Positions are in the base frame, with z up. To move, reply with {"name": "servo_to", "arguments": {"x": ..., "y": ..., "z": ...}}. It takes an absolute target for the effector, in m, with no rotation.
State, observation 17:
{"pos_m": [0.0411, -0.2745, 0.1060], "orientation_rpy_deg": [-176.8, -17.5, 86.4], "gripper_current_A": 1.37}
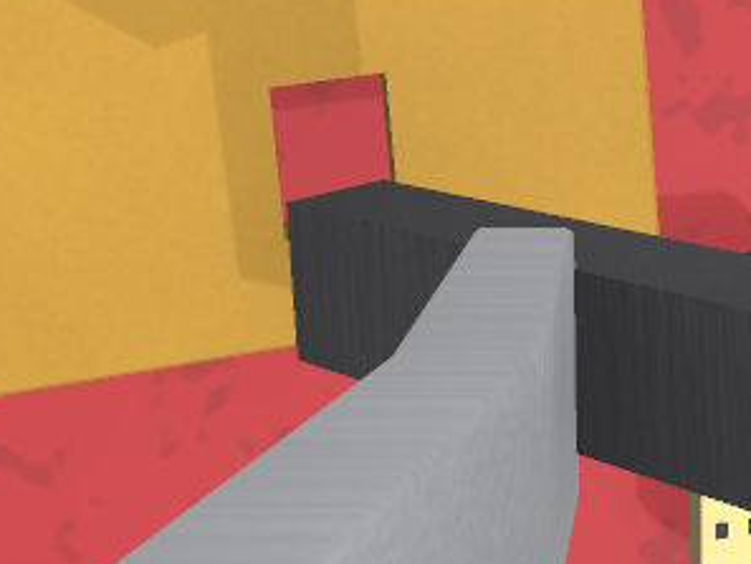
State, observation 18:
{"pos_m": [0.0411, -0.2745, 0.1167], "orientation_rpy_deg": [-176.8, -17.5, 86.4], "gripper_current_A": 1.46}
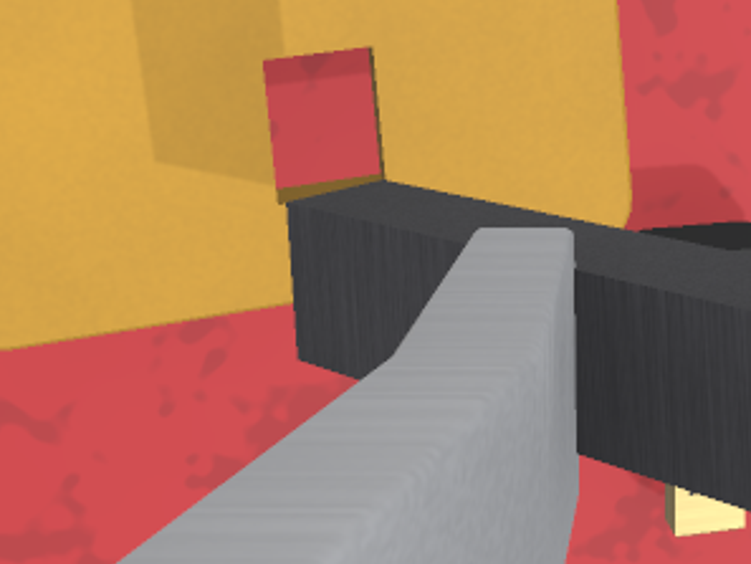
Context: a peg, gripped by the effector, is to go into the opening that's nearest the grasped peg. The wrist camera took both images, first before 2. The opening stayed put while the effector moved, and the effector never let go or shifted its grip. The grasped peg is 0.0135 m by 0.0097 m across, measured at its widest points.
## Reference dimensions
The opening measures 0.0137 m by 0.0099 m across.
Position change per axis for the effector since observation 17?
[0.0000, 0.0000, 0.0107]
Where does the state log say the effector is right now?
[0.0411, -0.2745, 0.1167]
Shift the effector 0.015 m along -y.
{"name": "servo_to", "arguments": {"x": 0.0411, "y": -0.2895, "z": 0.1167}}
